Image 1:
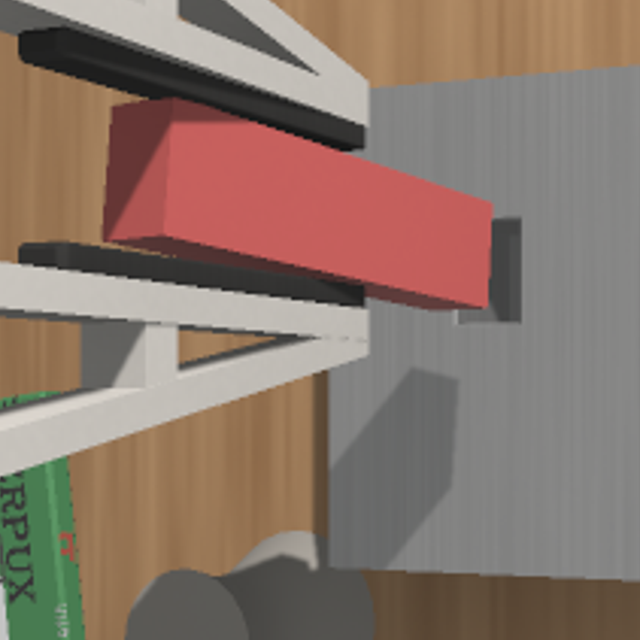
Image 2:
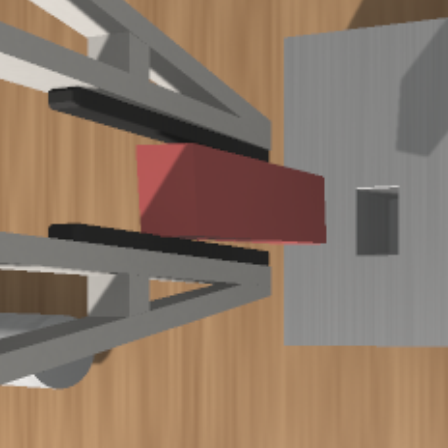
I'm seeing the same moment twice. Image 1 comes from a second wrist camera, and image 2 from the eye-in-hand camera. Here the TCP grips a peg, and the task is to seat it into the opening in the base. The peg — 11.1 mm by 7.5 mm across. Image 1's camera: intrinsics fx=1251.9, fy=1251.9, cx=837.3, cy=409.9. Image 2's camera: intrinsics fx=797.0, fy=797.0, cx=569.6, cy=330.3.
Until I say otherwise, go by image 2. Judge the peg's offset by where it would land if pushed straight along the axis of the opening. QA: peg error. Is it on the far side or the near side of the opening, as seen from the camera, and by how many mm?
Far side, 5.6 mm
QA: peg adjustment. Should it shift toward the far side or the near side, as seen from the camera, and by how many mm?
Near side, 5.6 mm
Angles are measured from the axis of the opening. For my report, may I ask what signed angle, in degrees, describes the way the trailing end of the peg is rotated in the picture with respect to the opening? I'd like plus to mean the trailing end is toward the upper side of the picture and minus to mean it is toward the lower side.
-2°
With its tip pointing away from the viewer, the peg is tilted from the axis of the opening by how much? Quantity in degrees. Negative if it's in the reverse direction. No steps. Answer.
10
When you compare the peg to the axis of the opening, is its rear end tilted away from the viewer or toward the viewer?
Toward
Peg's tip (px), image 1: (462, 257)
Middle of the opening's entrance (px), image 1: (487, 271)
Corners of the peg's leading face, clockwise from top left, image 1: (438, 208), (492, 203), (487, 308), (432, 311)
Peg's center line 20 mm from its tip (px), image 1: (308, 215)
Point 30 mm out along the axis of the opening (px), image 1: (311, 238)
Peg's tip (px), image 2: (303, 210)
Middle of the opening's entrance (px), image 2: (377, 221)
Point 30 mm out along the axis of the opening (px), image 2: (271, 194)
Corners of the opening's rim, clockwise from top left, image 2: (356, 189), (397, 186), (397, 253), (356, 254)
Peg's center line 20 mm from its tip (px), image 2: (240, 201)
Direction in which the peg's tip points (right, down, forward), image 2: [0.13, -0.08, 0.99]
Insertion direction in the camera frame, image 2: [0.28, 0.00, 0.96]
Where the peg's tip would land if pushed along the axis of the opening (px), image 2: (349, 221)
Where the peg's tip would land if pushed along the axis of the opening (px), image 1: (530, 271)
